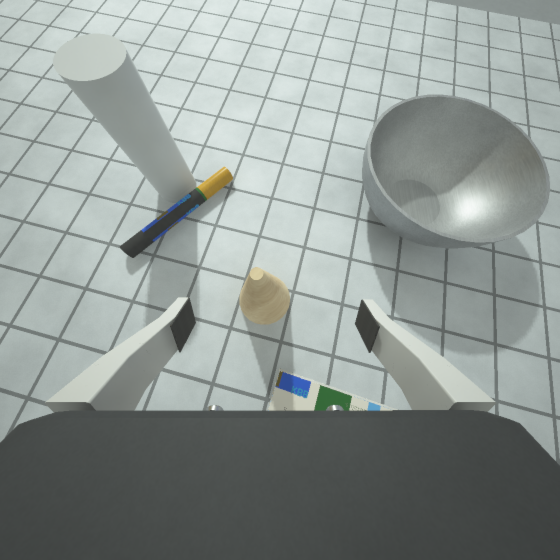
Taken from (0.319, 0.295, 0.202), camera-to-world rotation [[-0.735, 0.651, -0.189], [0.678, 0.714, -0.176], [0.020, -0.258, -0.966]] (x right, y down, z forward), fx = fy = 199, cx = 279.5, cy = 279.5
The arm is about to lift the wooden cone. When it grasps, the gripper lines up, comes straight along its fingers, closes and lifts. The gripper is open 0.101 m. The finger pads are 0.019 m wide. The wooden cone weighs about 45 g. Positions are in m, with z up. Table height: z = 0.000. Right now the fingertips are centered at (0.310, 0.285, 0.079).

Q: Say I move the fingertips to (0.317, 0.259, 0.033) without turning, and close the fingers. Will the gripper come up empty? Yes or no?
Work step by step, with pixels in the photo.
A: Open fingertips: (189, 299) and (307, 300)
Their height above the table: 0.033 m
Way in: clear.
The fingers overlap it by 0.018 m from their tips.
Width at the pads: 0.031 m
Once gripped, the pads press on it about 20° from head-on.
Weight: about 45 g
Center of mass: (263, 293)
The pads can hold that.
Answer: No
